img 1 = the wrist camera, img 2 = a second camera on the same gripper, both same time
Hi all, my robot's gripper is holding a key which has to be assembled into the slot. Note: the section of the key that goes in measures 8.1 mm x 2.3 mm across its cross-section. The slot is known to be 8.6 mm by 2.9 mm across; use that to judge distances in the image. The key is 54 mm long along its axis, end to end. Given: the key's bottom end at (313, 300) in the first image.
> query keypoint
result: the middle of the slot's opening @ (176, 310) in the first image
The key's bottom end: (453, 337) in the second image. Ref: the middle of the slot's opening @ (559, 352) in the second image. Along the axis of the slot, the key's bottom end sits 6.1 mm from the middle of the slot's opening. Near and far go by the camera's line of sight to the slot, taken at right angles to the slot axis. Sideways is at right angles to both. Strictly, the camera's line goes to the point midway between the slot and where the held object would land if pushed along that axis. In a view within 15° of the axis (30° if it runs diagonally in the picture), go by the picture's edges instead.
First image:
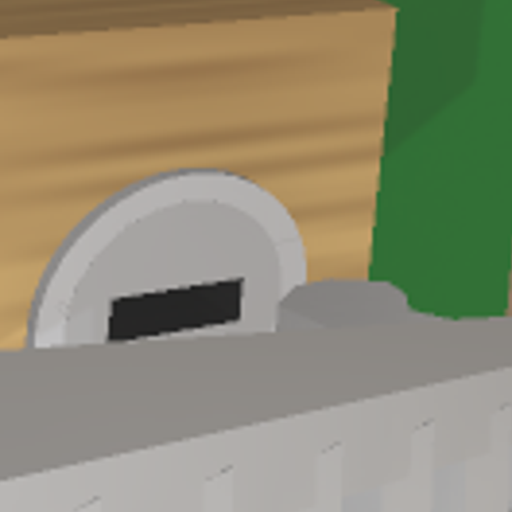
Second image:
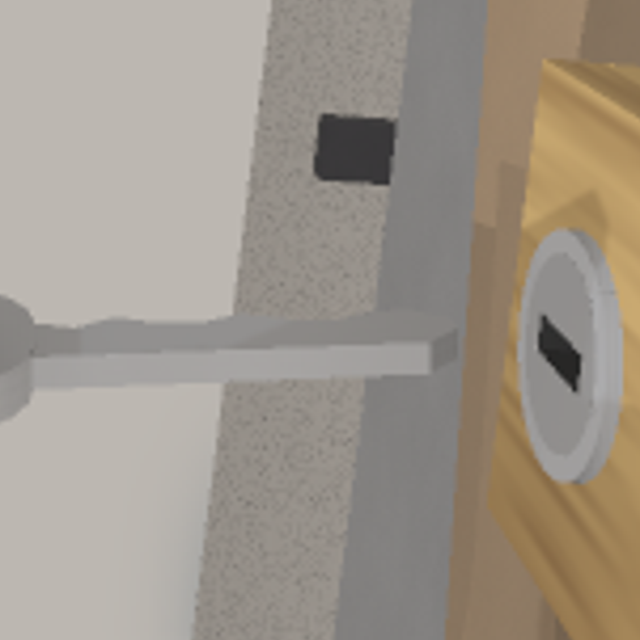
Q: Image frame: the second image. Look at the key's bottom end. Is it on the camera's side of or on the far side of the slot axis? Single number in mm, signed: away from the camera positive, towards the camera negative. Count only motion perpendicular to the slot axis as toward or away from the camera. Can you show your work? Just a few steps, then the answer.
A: The second image: tip at (453, 337), slot at (559, 352)
The first image: tip at (313, 300), slot at (176, 310)
Let g be the gap along the axis, d the offset away from the second image's camera, and s the offset downward in the second image
s ≈ -0.6 mm
In the second image it looks 8.0 mm out along the axis: 0.93 g + 0.36 d = 8.0
In the first image it looks -5.1 mm across the axis (down is positive): -0.86 d - 0.5 s = -5.1
Solving: g = 6.2 mm, d = 6.3 mm
So: 6.3
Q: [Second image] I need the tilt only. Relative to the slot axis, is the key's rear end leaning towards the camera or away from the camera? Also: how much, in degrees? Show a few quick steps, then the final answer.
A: If it were straight, the key would be seen about 72° from end-on
It's seen about 74° from end-on
Its rear end leans 74 - 72 = 2° away from the camera, so its tip points towards the camera
So: Away, 2°
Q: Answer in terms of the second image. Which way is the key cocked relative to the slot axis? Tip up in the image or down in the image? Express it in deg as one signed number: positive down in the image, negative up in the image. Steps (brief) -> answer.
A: Tip at (453, 337)
30 mm back along its center line: (58, 352)
If it were straight, that would be at (61, 315)
The difference has a component of 37.4 px down in the image
At about 14.46 px/mm, that's 37.4 / 14.46 = 2.6 mm
Its rear end leans asin(2.6 / 30) = 5° that way, so its tip points up in the image
So: -5
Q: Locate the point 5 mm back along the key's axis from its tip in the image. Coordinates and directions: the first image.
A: (352, 317)
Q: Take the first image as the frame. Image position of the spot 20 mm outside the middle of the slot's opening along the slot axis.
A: (326, 418)
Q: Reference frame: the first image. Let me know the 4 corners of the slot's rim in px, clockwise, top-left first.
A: (111, 298), (243, 277), (238, 321), (106, 344)
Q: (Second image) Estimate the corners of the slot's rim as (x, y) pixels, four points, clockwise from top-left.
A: (541, 311), (582, 356), (577, 396), (537, 349)
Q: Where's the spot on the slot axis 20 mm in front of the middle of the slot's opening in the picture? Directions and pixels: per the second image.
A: (294, 337)
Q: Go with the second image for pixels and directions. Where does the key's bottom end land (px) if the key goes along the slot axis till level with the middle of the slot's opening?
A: (529, 342)
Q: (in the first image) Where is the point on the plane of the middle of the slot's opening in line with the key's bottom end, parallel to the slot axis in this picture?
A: (269, 271)
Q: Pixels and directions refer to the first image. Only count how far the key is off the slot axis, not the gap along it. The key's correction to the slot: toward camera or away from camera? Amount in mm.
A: Toward camera, 3.8 mm.
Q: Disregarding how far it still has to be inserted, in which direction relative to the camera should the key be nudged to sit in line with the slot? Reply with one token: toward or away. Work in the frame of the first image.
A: toward
